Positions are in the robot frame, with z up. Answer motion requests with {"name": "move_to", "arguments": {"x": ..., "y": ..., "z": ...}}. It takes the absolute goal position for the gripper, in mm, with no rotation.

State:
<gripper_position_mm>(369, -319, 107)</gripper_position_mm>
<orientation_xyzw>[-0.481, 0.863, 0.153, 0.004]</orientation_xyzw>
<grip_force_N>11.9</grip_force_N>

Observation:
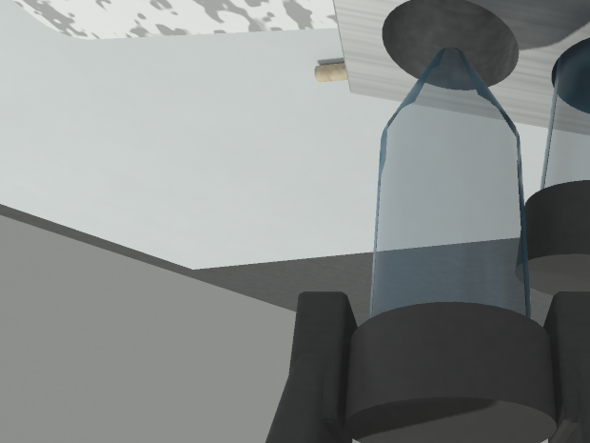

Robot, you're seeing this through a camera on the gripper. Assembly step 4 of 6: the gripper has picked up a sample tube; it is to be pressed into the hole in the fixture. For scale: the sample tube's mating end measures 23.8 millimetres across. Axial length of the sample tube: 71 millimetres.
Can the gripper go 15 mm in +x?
{"name": "move_to", "arguments": {"x": 384, "y": -319, "z": 107}}

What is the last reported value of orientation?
[-0.481, 0.863, 0.153, 0.004]

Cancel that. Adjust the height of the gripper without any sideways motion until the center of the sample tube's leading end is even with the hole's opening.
{"name": "move_to", "arguments": {"x": 369, "y": -319, "z": 105}}
